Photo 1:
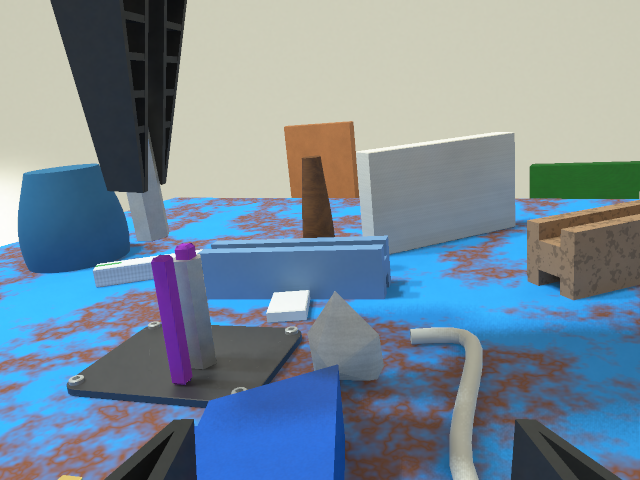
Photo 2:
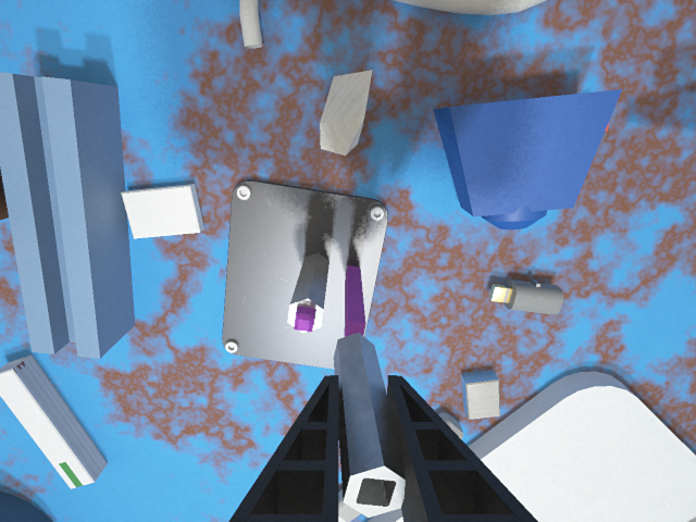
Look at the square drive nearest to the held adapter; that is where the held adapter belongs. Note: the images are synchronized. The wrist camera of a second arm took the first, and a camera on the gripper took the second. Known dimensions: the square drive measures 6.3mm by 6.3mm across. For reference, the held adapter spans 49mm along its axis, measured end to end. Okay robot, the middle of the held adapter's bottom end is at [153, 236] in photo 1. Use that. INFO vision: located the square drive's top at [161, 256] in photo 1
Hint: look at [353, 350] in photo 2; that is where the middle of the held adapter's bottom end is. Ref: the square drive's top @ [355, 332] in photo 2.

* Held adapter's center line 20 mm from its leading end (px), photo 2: [360, 393]

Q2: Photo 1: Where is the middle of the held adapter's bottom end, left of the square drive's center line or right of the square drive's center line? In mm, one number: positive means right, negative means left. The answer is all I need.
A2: -1.6

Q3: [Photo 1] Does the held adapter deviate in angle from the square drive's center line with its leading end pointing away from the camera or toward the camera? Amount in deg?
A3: Away, 4 degrees

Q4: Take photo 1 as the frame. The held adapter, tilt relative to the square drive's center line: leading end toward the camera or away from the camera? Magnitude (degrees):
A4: Away, 4 degrees
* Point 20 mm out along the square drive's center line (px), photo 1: [152, 205]
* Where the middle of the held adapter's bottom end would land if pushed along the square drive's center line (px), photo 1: [157, 256]
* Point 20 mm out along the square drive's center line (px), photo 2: [356, 368]
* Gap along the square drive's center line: 7.8 mm

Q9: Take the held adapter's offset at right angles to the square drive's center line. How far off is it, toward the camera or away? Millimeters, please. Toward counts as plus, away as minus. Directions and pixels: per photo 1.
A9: -1.4 mm

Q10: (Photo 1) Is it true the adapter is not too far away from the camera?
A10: No
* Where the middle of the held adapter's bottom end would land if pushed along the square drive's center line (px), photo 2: [353, 337]
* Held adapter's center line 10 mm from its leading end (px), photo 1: [148, 212]
